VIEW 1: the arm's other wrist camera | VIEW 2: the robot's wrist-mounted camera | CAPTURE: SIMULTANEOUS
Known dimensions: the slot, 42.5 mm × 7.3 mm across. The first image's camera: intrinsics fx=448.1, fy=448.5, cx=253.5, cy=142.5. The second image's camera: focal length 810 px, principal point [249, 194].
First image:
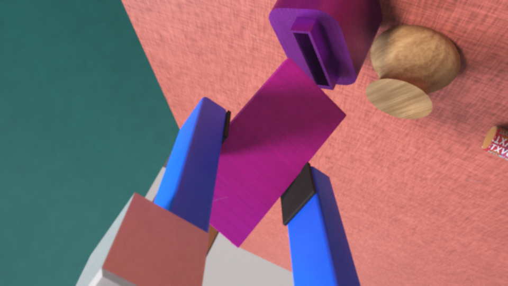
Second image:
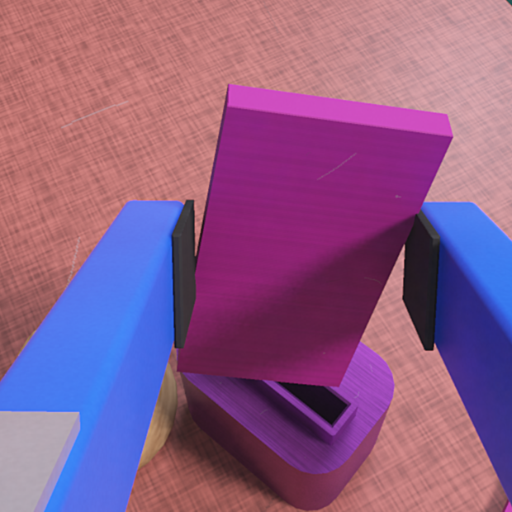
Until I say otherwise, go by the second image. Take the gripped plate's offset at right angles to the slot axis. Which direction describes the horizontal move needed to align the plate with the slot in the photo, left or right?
Right
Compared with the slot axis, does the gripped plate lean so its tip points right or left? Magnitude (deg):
Left, 11°
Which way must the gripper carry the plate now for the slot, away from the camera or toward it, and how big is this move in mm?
Away from the camera, 7.1 mm.
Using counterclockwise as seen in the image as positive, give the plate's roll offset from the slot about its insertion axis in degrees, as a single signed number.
39
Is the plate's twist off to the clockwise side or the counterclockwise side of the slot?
counterclockwise
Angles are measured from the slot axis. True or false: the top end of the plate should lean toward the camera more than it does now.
True
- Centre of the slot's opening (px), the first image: [312, 62]
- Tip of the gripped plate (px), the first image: [316, 87]
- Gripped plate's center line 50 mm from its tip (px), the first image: [253, 161]
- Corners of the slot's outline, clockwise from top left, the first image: [294, 33], [307, 34], [329, 87], [317, 85]
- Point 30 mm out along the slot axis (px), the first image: [290, 107]
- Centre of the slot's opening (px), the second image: [278, 365]
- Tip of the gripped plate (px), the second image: [258, 368]
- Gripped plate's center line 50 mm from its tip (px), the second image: [299, 240]
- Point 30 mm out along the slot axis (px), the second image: [279, 320]
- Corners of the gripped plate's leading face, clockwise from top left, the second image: [178, 350], [336, 365], [338, 387], [176, 372]
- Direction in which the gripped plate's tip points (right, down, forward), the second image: [-0.17, 0.70, 0.70]
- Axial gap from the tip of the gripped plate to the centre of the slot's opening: 15.9 mm
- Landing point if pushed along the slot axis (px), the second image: [259, 390]
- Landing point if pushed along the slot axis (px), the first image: [327, 63]
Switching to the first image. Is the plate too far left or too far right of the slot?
right
